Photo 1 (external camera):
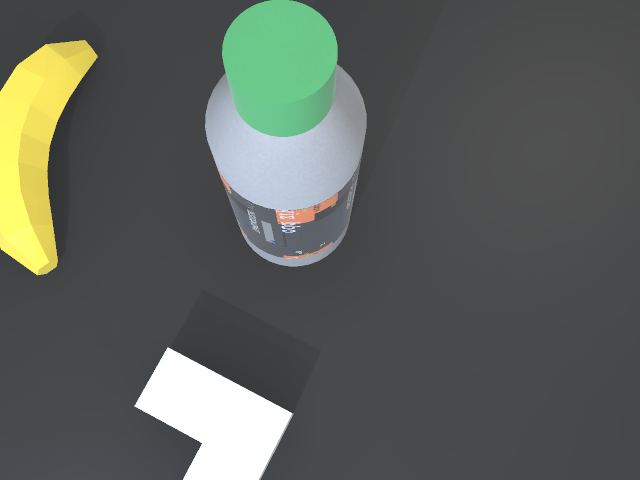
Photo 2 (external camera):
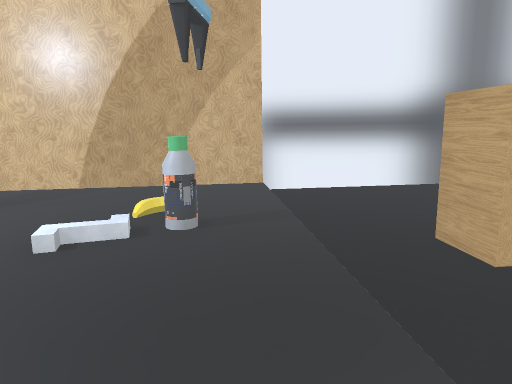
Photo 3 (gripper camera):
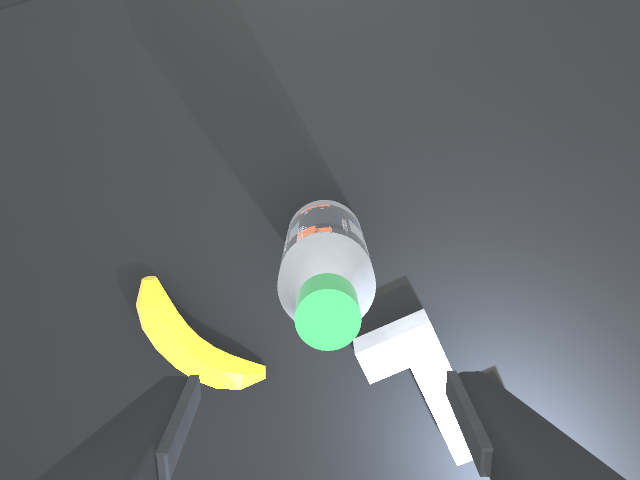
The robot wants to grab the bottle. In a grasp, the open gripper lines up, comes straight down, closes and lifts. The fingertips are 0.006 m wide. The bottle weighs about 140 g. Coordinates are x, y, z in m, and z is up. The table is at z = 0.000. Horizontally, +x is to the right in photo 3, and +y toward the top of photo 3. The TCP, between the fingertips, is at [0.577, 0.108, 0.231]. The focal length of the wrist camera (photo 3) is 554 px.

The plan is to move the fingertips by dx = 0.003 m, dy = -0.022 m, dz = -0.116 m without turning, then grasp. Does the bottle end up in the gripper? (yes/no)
yes

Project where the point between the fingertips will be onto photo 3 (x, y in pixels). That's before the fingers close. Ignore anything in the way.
[327, 293]

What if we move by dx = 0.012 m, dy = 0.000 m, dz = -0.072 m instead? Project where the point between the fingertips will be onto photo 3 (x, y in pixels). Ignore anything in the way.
[355, 280]

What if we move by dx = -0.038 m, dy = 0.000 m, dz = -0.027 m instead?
[187, 334]

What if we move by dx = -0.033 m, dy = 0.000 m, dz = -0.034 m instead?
[209, 323]

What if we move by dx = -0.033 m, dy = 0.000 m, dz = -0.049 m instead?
[220, 304]

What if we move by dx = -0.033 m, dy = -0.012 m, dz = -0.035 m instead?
[213, 360]

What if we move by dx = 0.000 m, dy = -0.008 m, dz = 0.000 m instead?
[323, 412]

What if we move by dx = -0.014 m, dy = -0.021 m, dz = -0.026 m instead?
[275, 400]
